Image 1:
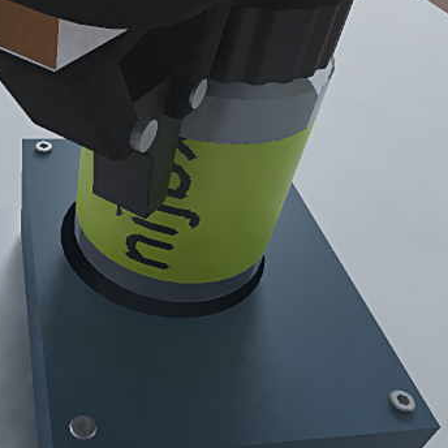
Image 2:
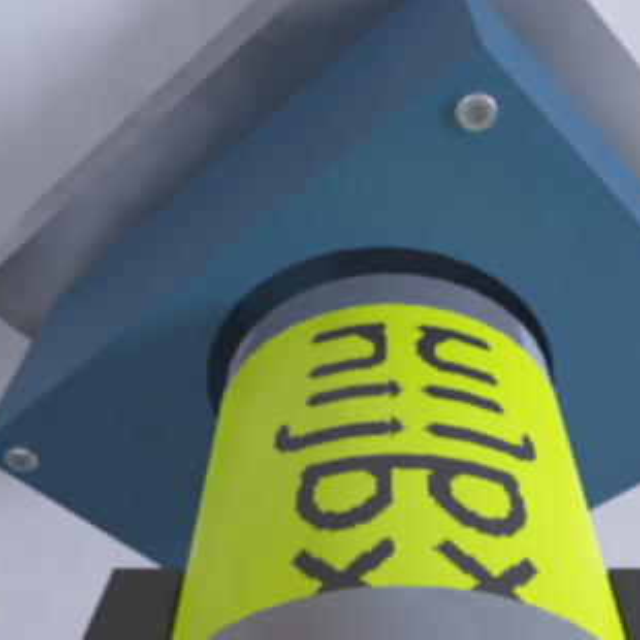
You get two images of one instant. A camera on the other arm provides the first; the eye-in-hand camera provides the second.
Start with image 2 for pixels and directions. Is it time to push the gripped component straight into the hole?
Yes. It's lined up and straight, so guide it straight in.

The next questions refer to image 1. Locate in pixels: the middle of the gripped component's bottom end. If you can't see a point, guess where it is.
(167, 237)

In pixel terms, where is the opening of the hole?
(162, 239)

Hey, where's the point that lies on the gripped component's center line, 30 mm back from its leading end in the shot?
(192, 130)

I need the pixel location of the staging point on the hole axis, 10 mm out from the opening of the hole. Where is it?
(170, 206)

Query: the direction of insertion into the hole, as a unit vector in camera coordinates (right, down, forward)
[-0.10, 0.74, 0.67]

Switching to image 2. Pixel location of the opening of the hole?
(379, 388)

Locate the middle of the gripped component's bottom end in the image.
(386, 391)

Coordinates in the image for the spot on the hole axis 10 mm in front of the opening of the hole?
(381, 446)

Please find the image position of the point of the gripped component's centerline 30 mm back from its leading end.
(394, 605)

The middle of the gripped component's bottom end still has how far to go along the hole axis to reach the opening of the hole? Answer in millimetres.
0 mm

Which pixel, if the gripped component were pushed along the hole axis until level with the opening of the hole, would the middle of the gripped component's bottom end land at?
(386, 390)

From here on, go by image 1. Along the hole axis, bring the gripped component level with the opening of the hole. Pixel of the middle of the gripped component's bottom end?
(167, 238)

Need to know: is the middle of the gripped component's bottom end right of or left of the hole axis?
right
